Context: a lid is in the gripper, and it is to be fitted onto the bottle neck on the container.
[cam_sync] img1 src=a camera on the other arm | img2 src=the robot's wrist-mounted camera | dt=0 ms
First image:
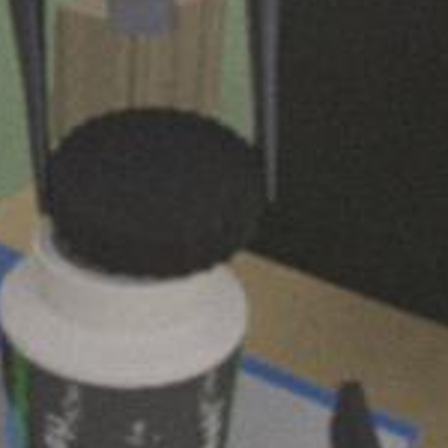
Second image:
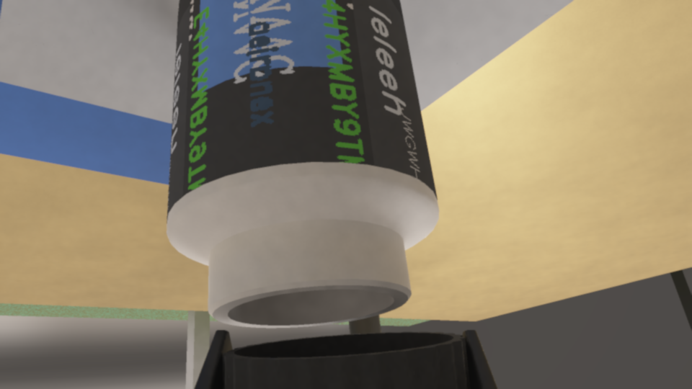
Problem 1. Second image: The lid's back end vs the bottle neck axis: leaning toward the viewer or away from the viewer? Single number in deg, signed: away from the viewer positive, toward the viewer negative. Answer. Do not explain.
+12
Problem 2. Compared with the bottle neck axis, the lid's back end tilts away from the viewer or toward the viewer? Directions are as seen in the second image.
away
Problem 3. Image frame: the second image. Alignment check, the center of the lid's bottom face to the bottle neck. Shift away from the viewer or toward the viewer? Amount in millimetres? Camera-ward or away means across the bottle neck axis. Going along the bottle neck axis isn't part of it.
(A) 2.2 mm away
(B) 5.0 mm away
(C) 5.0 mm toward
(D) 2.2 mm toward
A
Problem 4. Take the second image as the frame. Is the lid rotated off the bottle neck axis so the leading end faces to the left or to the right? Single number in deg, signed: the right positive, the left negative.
+1
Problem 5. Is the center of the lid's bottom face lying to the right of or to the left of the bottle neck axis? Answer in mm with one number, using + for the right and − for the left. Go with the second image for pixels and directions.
+7.7
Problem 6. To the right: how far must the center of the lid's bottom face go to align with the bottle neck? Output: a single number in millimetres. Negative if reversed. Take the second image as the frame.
-7.7
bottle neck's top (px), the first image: (126, 237)
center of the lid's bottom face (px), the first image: (154, 205)
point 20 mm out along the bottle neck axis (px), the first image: (129, 175)
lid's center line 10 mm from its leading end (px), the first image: (155, 178)
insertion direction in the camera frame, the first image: [-0.06, 0.91, 0.42]
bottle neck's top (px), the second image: (312, 309)
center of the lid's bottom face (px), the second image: (344, 343)
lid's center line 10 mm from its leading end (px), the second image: (346, 383)
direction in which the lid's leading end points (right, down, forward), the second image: [-0.07, -0.98, 0.20]
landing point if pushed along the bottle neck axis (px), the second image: (340, 305)
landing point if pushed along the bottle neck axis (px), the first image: (152, 234)
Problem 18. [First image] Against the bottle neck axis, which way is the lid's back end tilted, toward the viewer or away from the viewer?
toward
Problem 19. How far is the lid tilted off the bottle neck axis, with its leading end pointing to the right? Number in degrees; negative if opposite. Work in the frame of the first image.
+1
